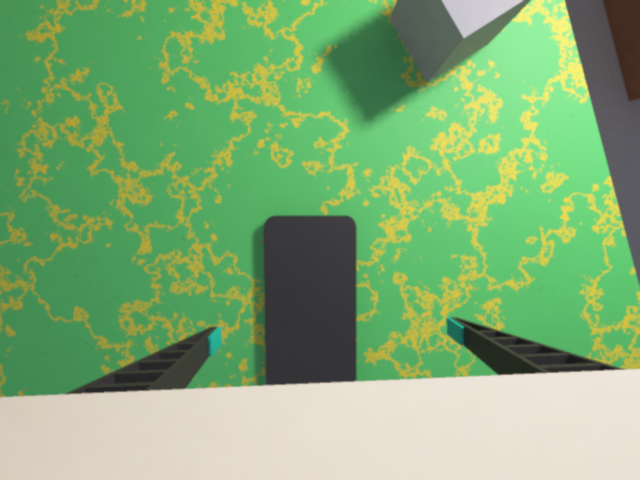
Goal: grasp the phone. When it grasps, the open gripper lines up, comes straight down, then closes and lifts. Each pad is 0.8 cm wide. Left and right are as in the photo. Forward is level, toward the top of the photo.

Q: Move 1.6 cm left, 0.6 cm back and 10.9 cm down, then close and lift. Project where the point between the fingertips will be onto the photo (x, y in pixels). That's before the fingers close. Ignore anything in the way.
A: (305, 293)

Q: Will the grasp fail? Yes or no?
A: Yes

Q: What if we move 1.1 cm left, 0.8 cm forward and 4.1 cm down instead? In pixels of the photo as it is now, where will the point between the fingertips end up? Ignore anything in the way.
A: (312, 295)

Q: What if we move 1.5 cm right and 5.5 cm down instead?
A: (350, 302)
